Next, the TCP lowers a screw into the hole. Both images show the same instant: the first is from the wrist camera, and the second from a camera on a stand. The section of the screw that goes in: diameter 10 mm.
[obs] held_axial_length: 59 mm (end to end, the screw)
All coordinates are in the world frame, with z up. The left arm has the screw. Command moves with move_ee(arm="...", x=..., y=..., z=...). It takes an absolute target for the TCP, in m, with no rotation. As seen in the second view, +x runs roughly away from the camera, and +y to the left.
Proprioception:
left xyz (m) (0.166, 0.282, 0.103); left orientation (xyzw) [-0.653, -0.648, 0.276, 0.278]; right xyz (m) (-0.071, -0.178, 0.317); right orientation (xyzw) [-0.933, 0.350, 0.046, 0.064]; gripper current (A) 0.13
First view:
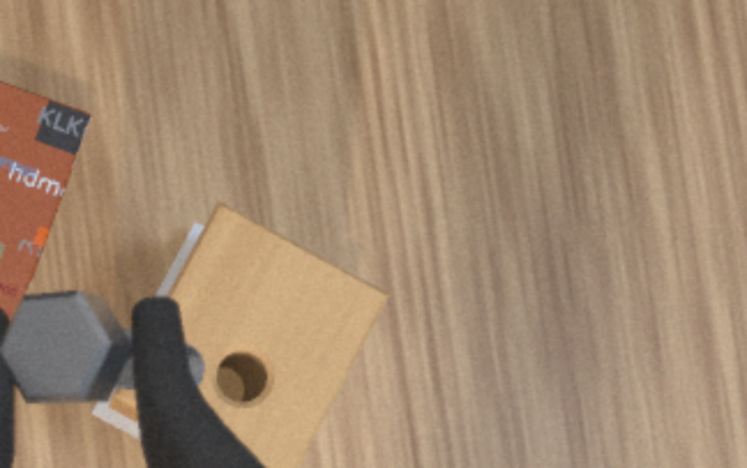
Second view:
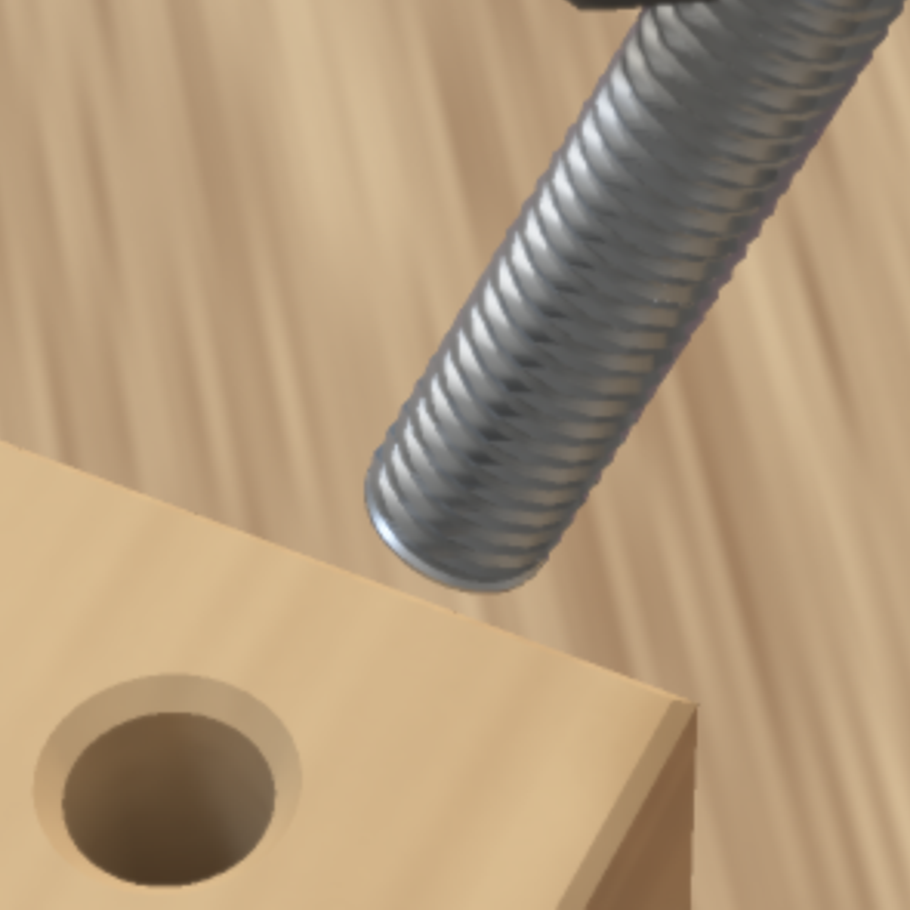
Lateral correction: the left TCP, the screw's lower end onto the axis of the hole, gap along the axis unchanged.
move_ee(arm="left", x=0.166, y=0.297, z=0.103)
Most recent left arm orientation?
[-0.653, -0.648, 0.276, 0.278]
